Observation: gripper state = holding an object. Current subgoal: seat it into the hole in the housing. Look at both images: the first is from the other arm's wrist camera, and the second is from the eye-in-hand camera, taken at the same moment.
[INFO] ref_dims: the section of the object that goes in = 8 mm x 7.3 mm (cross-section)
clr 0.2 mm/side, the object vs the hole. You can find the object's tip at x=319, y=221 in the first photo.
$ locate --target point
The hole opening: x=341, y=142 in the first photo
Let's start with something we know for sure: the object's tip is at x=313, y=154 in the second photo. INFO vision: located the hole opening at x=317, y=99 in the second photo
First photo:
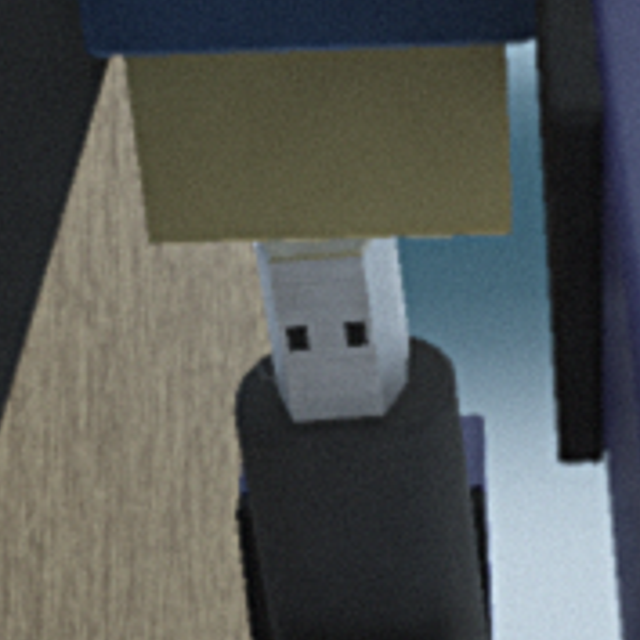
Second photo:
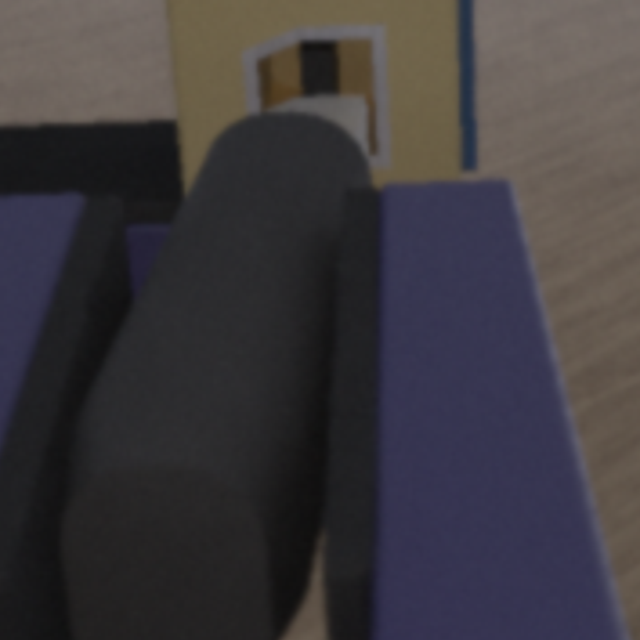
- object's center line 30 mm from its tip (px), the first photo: x=376, y=603
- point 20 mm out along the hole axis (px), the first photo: x=361, y=401
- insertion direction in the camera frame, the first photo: [-0.03, -0.89, -0.46]
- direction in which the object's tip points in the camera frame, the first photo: [-0.09, -0.91, -0.40]
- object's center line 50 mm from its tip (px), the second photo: x=183, y=541
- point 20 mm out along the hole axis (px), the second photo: x=305, y=222
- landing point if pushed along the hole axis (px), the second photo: x=316, y=122
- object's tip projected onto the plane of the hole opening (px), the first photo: x=312, y=144
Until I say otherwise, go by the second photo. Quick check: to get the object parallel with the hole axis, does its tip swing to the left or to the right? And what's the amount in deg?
left, 4°
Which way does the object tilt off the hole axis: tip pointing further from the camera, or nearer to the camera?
further
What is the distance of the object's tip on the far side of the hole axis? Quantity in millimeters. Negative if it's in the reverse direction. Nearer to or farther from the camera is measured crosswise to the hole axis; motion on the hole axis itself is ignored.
1.7
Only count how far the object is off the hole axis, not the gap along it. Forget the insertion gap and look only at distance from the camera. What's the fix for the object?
Move it toward the camera.
